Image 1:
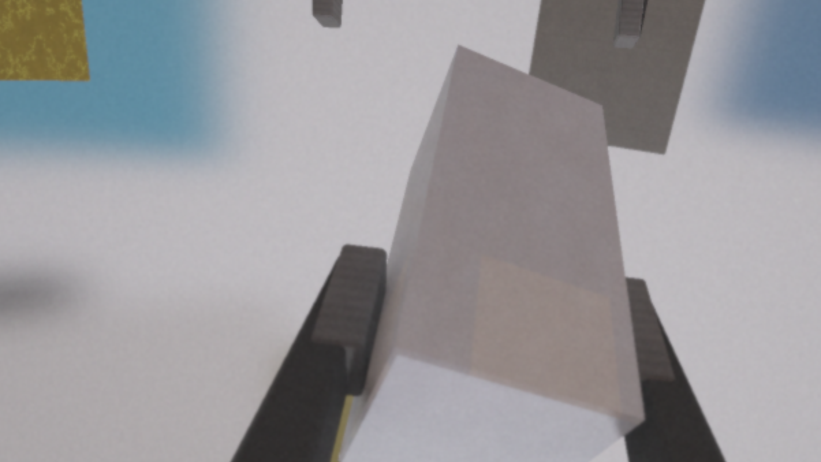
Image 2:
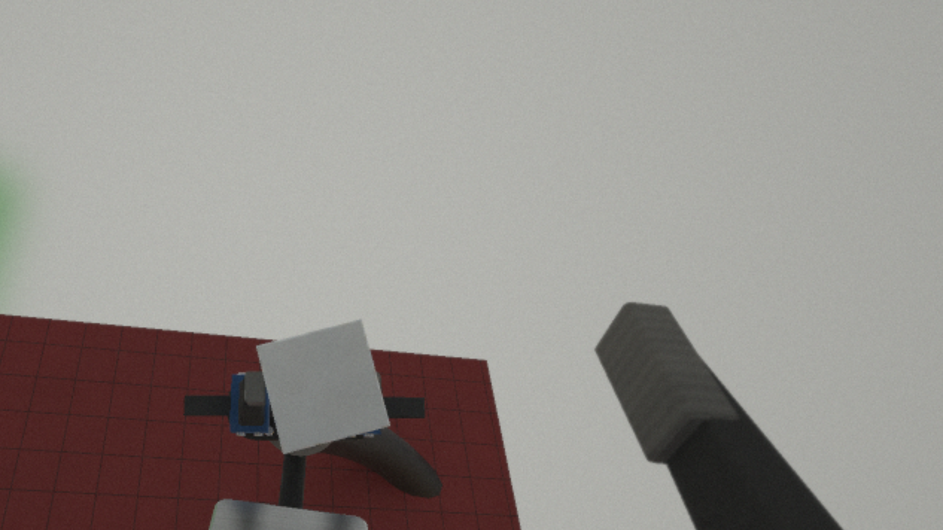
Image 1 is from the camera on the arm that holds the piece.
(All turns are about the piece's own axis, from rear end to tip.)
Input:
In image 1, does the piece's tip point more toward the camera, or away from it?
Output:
away
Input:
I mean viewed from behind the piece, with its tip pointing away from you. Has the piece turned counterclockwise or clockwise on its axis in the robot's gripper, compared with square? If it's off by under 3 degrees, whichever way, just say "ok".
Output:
clockwise
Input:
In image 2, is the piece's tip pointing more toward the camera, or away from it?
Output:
toward
